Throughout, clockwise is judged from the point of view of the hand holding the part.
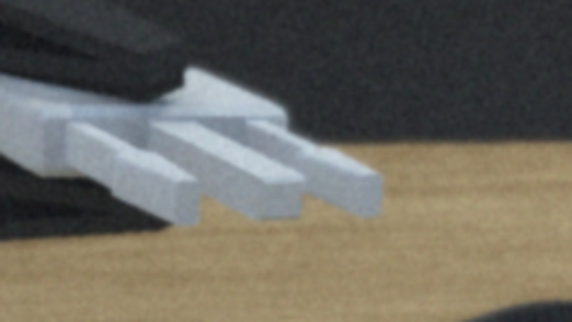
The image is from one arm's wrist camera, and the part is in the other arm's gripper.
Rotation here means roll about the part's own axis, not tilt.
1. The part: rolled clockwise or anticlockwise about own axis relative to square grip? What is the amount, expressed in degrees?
9° anticlockwise
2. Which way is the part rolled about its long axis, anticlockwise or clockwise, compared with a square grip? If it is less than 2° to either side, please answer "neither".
anticlockwise
